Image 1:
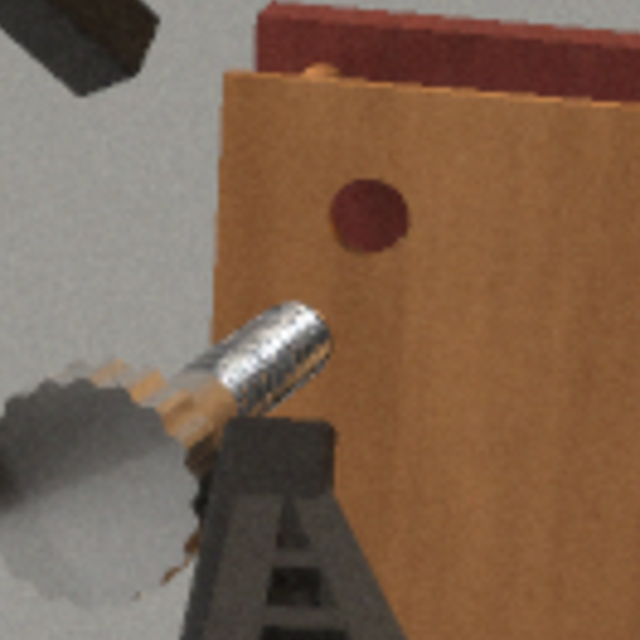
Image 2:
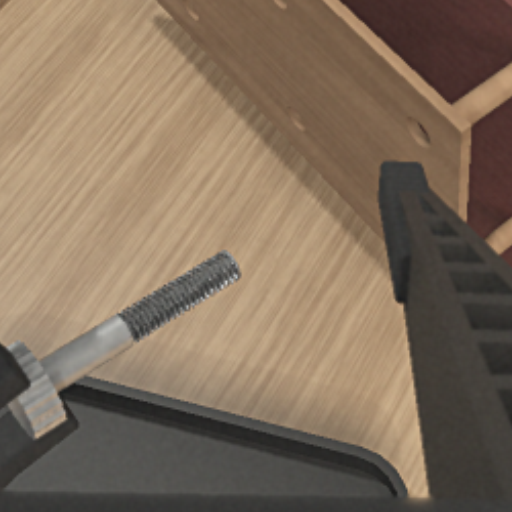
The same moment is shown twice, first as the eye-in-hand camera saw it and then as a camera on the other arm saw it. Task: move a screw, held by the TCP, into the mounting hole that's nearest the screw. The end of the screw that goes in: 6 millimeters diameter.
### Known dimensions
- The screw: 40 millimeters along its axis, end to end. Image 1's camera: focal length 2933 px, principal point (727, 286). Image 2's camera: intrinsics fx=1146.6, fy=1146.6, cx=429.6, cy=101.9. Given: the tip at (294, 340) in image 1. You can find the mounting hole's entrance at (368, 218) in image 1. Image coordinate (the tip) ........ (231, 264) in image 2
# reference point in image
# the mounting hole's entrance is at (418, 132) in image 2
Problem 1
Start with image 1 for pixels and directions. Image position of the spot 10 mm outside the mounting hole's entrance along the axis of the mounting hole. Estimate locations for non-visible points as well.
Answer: (354, 244)
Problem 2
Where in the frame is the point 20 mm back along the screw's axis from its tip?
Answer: (200, 408)
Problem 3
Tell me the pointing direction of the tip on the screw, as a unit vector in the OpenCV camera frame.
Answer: [0.17, -0.21, 0.96]
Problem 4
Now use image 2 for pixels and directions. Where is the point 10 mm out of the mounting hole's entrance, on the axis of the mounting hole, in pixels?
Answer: (376, 162)
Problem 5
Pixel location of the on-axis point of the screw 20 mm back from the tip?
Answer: (128, 327)
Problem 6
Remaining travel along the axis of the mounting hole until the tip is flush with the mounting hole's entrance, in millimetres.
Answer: 42 mm
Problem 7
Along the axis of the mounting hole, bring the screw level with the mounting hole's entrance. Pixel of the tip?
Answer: (419, 132)
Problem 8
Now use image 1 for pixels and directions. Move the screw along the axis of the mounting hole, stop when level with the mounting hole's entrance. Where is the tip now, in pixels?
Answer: (364, 215)
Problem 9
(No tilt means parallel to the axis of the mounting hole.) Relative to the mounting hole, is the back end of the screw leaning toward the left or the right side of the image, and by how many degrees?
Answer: Toward the left side, 10 degrees
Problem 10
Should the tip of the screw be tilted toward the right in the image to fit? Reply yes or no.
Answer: no
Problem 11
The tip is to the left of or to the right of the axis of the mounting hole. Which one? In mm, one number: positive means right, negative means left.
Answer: 0
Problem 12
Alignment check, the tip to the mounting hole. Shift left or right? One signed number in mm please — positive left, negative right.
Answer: 0
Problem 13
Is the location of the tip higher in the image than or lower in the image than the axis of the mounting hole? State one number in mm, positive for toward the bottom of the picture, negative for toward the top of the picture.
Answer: 0
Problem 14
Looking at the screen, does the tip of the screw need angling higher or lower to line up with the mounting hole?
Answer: Higher
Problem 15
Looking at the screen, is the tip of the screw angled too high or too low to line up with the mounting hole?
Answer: Too low
